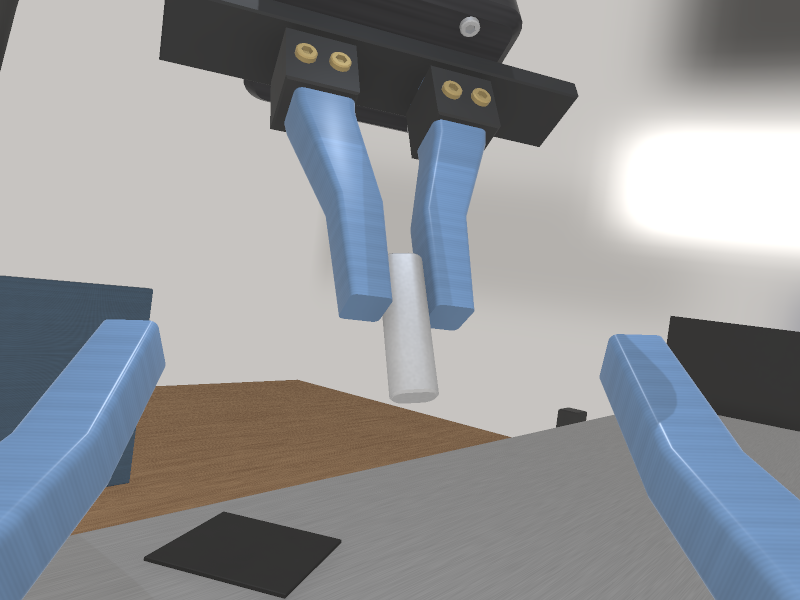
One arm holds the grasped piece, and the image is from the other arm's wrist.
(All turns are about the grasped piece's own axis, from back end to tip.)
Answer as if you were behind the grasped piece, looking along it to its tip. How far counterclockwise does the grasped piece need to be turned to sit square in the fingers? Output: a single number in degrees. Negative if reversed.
+16.7
